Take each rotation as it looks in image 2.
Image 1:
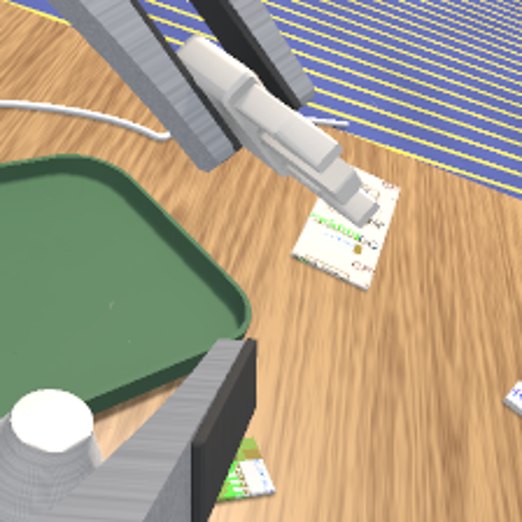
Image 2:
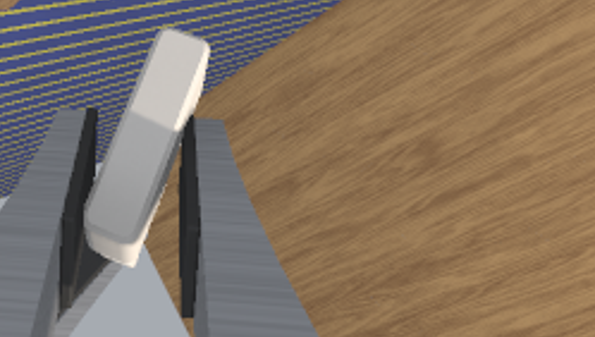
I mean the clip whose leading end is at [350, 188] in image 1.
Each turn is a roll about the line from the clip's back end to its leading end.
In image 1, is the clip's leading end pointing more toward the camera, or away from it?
toward
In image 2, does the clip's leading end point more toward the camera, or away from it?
away
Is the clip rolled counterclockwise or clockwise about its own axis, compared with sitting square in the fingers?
clockwise
